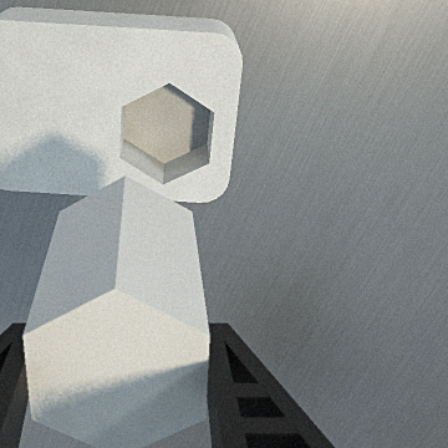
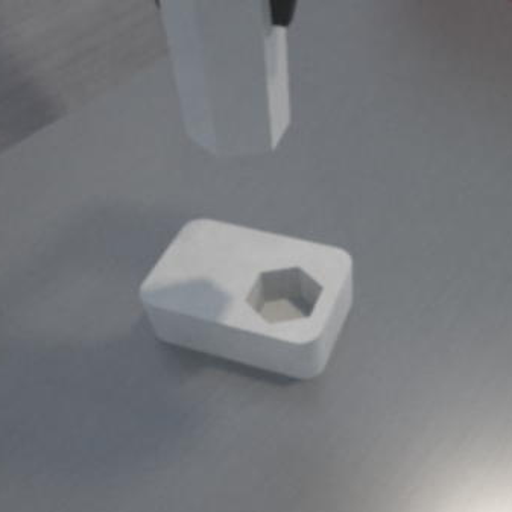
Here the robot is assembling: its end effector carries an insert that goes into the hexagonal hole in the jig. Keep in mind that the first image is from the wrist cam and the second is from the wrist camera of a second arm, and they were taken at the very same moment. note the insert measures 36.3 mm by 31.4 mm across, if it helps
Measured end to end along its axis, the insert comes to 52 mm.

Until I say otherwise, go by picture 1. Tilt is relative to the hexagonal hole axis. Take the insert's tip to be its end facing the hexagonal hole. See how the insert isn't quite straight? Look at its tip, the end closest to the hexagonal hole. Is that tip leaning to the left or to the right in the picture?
Left
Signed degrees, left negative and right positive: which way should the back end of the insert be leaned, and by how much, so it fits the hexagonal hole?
-2°
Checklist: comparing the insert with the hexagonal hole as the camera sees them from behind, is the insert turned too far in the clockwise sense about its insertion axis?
No
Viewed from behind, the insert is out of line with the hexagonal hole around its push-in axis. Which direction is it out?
Counterclockwise
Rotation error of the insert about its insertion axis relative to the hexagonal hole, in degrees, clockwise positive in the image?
-3
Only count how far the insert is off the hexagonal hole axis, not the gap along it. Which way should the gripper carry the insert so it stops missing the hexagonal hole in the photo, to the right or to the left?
It should carry it to the right.
